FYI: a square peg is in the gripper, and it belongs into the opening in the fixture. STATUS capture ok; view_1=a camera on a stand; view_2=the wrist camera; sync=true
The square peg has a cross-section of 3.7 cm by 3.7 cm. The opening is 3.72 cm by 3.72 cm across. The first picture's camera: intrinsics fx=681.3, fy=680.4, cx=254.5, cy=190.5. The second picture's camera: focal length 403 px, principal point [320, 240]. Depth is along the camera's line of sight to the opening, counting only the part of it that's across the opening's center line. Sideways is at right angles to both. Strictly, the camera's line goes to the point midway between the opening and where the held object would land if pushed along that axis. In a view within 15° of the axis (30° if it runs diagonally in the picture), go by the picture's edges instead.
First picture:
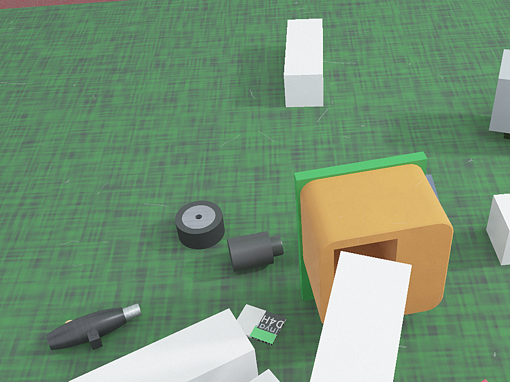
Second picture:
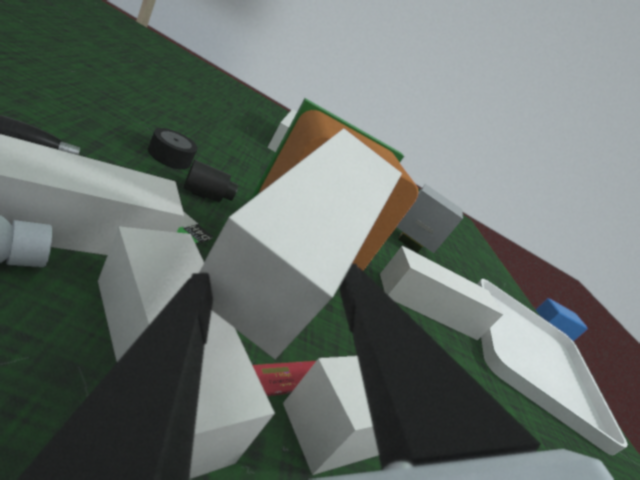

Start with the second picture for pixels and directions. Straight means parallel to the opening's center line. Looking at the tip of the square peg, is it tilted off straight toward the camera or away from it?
Away
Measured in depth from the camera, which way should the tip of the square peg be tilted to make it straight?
Toward the camera
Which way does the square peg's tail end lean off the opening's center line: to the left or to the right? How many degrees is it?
Left, 24°
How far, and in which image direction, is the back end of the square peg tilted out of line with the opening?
24° to the left
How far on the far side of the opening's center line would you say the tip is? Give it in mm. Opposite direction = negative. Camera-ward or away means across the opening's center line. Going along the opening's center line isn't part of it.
-13
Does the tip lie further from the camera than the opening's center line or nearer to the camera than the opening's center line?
Nearer
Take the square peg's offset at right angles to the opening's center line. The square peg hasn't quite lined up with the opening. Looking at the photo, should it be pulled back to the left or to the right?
It should be pulled back to the left.
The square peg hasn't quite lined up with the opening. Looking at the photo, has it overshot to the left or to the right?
It has overshot to the right.
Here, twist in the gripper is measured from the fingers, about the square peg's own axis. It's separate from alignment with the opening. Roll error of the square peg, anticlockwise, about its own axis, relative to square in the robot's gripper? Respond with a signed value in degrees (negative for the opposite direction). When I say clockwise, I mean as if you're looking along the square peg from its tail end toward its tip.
-32
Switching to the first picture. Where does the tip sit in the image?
[373, 275]
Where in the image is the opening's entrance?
[365, 266]
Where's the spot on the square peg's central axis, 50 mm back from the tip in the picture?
[356, 360]
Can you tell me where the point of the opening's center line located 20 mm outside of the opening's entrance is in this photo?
[374, 292]
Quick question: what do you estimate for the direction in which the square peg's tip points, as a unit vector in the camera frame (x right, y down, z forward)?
[0.27, -0.78, 0.57]
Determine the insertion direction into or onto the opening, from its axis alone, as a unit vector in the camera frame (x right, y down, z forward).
[-0.16, -0.65, 0.74]
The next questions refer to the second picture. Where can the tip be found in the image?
[352, 177]
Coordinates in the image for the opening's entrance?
[333, 188]
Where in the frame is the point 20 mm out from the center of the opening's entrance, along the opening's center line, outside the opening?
[338, 203]
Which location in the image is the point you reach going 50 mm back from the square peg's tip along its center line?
[320, 216]
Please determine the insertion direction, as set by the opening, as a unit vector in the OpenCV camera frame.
[-0.12, -0.54, 0.83]
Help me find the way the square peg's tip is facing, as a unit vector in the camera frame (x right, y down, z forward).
[0.35, -0.46, 0.82]
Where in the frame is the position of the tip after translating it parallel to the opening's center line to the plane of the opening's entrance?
[345, 161]
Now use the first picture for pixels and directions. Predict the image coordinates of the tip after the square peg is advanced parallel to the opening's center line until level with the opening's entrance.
[362, 246]
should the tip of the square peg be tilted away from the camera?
yes
